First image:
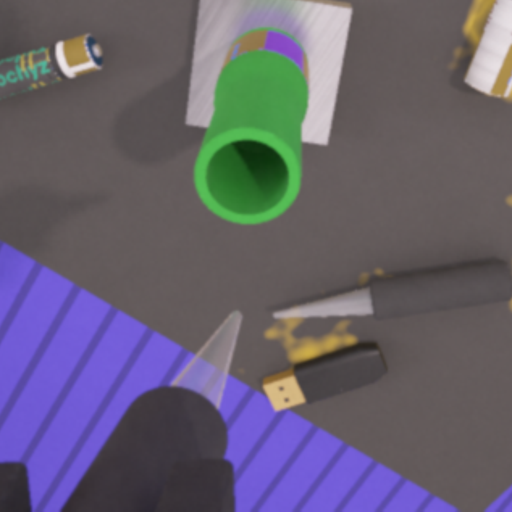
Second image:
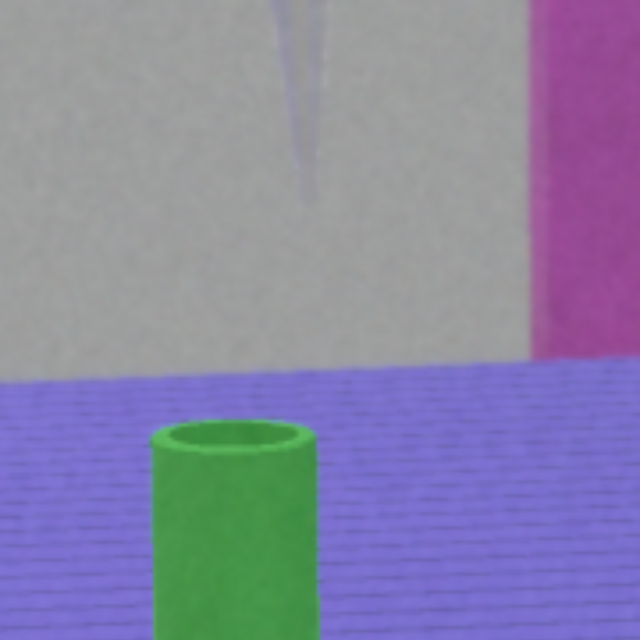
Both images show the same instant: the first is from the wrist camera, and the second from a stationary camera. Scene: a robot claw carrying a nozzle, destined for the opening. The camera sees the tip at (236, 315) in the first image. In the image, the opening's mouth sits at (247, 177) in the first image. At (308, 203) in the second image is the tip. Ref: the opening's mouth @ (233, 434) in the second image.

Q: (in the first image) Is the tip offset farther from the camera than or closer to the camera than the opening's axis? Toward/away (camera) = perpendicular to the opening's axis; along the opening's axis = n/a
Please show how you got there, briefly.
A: The first image: tip at (236, 315), opening at (247, 177)
The second image: tip at (308, 203), opening at (233, 434)
Let g be the gap along the axis, d the offset away from the first image's camera, and s the offset to the right in the first image
s ≈ 2.0 mm
In the first image it looks 23.4 mm out along the axis: 0.42 g + 0.91 d - 0.01 s = 23.4
In the second image it looks 29.4 mm out along the axis: 0.98 g + 0.1 d + 0.17 s = 29.4
Solving: g = 28.4 mm, d = 12.6 mm
So: Farther

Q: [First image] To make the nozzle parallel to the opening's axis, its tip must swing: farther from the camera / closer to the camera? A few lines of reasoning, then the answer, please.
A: Tip at (236, 315)
30 mm back along its center line: (184, 416)
If it were straight, that would be at (217, 446)
The difference has a component of 23.3 px closer to the camera
At about 6.0 px/mm, that's 23.3 / 6.0 = 3.9 mm
Its back end leans asin(3.9 / 30) = 7° that way, so its tip points farther from the camera
So: Closer

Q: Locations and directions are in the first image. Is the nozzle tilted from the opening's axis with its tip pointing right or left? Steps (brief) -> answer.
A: Tip at (236, 315)
30 mm back along its center line: (184, 416)
If it were straight, that would be at (217, 446)
The difference has a component of 37.2 px left
At about 7.64 px/mm, that's 37.2 / 7.64 = 4.9 mm
Its back end leans asin(4.9 / 30) = 9° that way, so its tip points right
So: Right

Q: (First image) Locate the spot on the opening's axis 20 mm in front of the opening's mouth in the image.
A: (239, 225)

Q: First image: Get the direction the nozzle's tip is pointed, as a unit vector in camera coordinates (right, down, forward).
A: [0.06, -0.20, 0.98]

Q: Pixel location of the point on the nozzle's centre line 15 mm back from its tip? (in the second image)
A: (303, 92)

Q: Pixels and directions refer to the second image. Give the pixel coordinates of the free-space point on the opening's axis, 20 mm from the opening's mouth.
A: (230, 278)

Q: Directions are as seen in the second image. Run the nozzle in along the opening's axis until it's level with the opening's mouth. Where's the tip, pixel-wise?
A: (311, 421)

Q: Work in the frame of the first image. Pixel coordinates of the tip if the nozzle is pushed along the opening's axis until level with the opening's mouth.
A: (248, 235)
